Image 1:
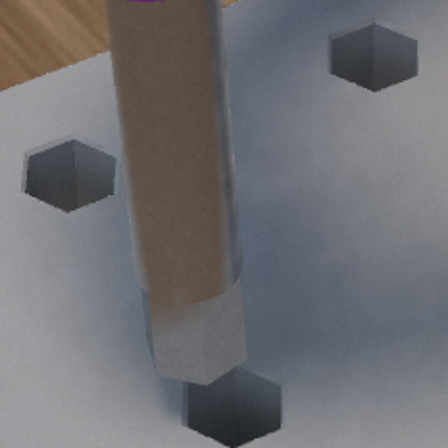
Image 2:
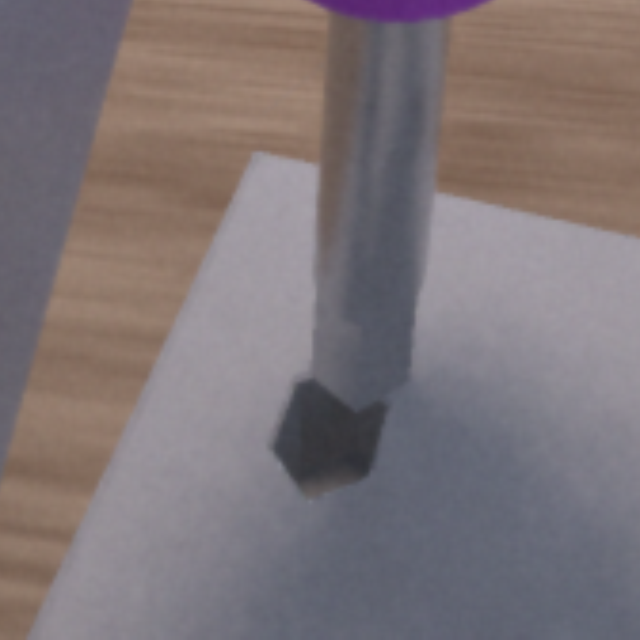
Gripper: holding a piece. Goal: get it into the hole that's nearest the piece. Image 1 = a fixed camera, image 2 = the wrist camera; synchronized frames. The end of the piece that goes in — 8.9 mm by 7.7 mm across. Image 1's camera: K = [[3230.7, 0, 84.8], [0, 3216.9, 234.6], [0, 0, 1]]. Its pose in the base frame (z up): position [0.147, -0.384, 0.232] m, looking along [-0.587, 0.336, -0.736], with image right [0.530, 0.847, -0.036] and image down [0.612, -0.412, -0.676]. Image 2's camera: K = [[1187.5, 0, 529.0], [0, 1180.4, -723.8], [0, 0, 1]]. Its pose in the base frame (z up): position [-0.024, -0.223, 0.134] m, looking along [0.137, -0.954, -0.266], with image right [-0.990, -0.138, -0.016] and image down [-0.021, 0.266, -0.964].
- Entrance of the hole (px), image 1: (234, 403)
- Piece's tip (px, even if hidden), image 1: (197, 354)
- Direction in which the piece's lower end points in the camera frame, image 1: [0.09, 0.74, 0.66]
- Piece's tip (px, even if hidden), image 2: (363, 350)
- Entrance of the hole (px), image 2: (330, 425)
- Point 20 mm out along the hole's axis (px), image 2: (314, 238)
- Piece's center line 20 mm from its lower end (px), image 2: (378, 165)
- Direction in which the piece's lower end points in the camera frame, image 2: [-0.10, 0.95, 0.28]
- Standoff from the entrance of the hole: 6 mm
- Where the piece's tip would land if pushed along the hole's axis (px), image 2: (366, 399)
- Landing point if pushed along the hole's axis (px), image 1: (197, 396)
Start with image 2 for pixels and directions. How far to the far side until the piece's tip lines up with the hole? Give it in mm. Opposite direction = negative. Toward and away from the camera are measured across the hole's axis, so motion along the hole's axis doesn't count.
-1
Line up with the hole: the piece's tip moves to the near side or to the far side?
Near side
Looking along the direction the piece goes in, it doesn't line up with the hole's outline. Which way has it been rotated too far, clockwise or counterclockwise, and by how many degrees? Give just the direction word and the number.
counterclockwise 13
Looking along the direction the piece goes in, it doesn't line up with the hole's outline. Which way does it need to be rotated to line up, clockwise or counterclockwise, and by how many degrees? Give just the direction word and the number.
clockwise 13
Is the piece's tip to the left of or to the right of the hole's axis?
Right
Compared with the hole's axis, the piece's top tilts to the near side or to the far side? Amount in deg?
3° to the near side
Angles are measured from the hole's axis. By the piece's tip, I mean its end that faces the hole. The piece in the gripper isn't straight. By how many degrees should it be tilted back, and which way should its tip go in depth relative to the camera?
3°, tip toward the camera
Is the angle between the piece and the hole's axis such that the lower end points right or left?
Left
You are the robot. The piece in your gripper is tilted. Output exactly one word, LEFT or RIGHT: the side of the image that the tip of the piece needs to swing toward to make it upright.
RIGHT
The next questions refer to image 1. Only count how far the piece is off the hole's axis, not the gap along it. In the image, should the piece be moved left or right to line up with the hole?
Right
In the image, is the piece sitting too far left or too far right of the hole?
Left
